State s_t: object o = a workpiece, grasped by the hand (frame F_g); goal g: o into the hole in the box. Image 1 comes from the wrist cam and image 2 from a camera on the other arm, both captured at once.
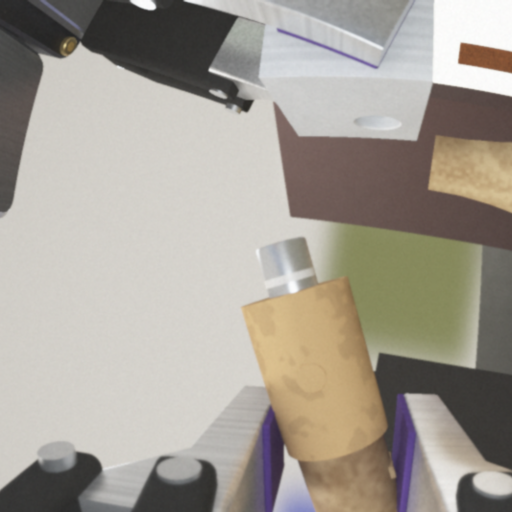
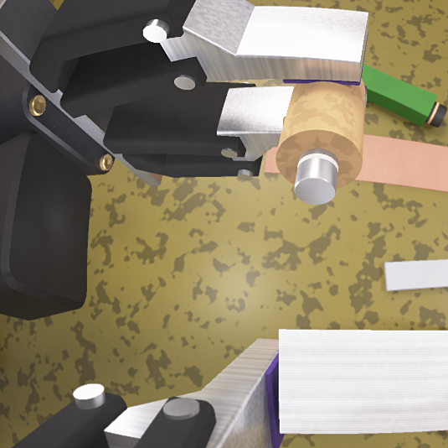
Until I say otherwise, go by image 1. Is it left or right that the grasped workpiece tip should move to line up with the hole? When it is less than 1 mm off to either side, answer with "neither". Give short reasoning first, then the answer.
Tip at (280, 243), hole at (377, 123)
Gap along the axis ≈ 24.1 mm
Pushed straight in, it lands at (291, 87)
Its miss has a component of 87.3 px left
Scale that way ≈ 6.04 px/mm
Offset = 87.3 / 6.04 = 14.5 mm
Final answer: right
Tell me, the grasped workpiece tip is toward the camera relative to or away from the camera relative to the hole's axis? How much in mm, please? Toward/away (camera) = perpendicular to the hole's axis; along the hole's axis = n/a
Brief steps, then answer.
Image 1: tip at (280, 243), hole at (377, 123)
Image 2: tip at (315, 191), hole at (402, 335)
Let g be the gap along the axis, d the offset away from image 1's camera, and s the offset to the right in image 1
s ≈ -14.5 mm
In image 1 it looks 17.8 mm out along the axis: 0.95 g + 0.3 d + 0.03 s = 17.8
In image 2 it looks -15.0 mm across the axis (right is positive): 1.0 d - 0.05 s = -15.0
Solving: g = 24.2 mm, d = -15.7 mm
Final answer: toward, 15.7 mm
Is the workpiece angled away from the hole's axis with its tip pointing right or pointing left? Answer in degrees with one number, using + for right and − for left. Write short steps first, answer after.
Tip at (280, 243)
30 mm back along its center line: (336, 433)
If it were straight, that would be at (275, 438)
The difference has a component of 60.4 px right
At about 6.4 px/mm, that's 60.4 / 6.4 = 9.4 mm
Its back end leans asin(9.4 / 30) = 18° that way, so its tip points left
Final answer: -18
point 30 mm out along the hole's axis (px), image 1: (368, 283)
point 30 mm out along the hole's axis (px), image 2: (401, 192)
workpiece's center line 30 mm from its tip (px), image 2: (329, 93)
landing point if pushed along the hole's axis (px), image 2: (309, 331)
